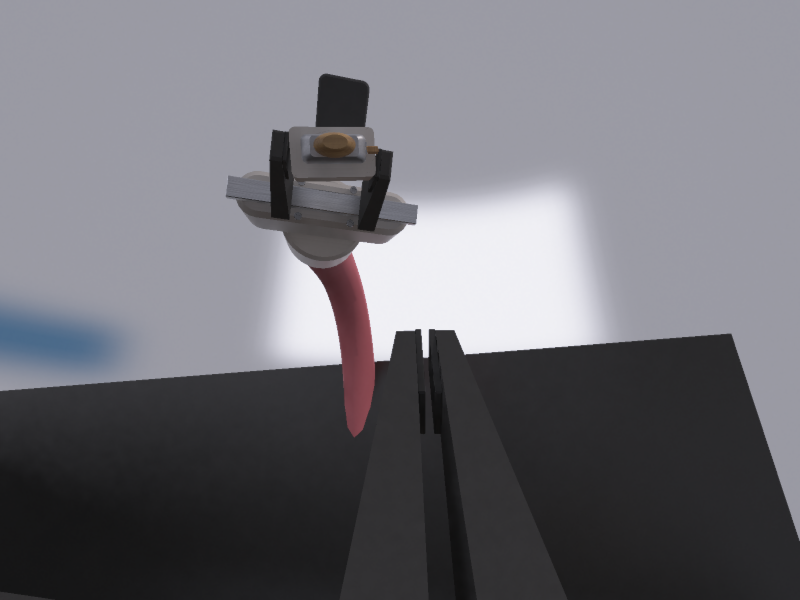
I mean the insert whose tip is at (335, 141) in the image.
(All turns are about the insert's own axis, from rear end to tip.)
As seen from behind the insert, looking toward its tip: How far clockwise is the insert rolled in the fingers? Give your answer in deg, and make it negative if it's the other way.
10.2
